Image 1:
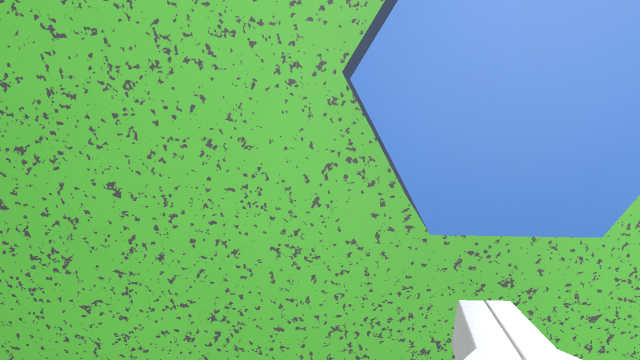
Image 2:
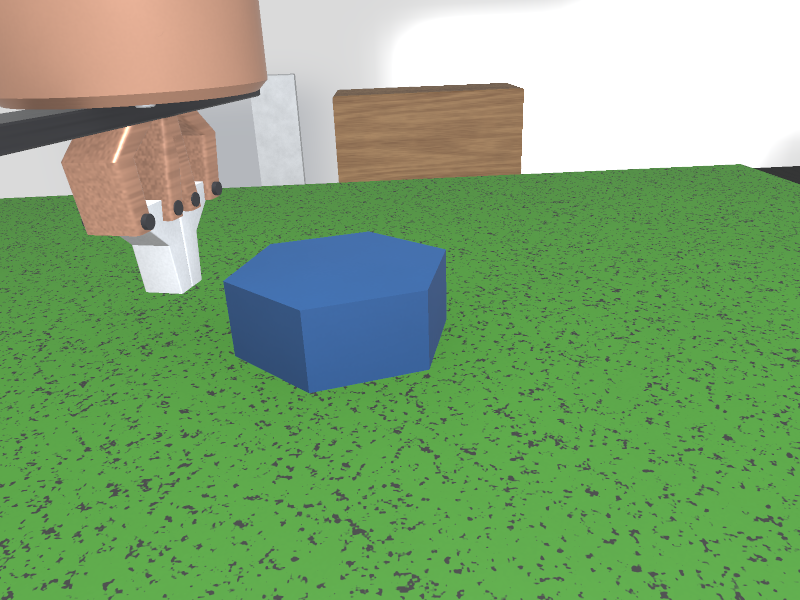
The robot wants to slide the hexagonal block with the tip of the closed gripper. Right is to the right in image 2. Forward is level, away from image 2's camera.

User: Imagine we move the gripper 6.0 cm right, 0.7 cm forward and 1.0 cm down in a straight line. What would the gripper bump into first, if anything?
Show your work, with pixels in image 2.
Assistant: Path of the gripper's tip: (174, 285) to (360, 300)
Height above the table: 1.5 cm to 0.5 cm
After 2.2 cm, a finger hits the hexagonal block at (267, 246).
Answer: The hexagonal block
